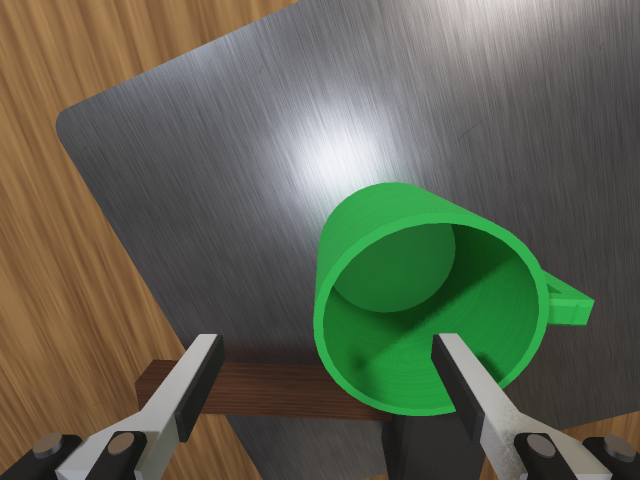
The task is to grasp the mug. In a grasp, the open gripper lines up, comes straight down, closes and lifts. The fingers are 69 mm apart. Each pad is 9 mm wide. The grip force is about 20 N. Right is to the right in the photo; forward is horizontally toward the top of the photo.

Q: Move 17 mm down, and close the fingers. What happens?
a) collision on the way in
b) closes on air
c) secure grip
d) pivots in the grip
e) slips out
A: c

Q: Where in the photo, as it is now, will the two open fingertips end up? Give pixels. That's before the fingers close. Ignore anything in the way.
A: (238, 318) and (417, 317)

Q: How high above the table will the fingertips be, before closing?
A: 71 mm
